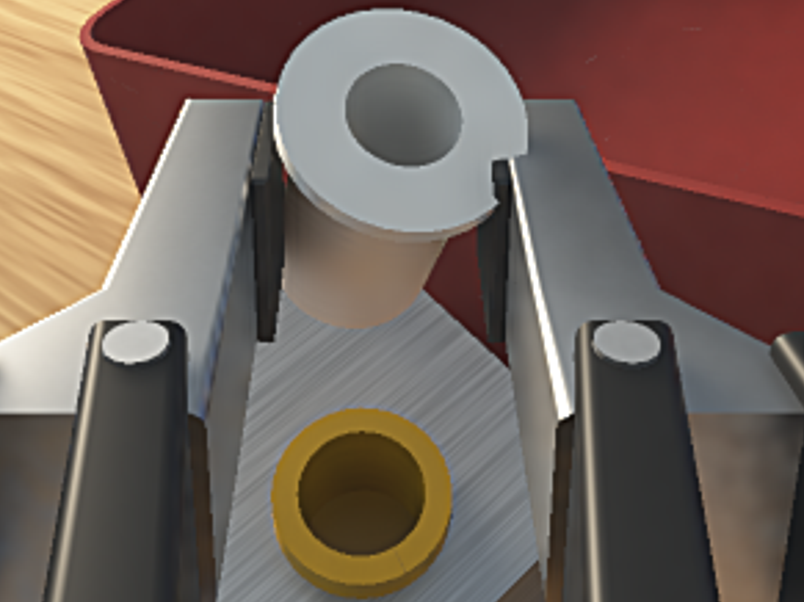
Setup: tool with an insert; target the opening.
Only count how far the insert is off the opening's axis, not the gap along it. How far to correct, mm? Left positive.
-0.7 mm

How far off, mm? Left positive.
0.7 mm

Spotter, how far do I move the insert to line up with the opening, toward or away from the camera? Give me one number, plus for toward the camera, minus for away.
+0.8 mm

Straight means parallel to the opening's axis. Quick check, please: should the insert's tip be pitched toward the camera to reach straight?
Yes

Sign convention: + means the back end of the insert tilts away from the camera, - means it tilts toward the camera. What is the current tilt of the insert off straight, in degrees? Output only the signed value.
-11

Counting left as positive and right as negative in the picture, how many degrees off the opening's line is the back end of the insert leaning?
-10°

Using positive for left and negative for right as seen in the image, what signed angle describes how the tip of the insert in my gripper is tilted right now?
10°

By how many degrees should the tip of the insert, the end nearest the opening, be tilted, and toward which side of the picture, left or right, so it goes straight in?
10° to the right
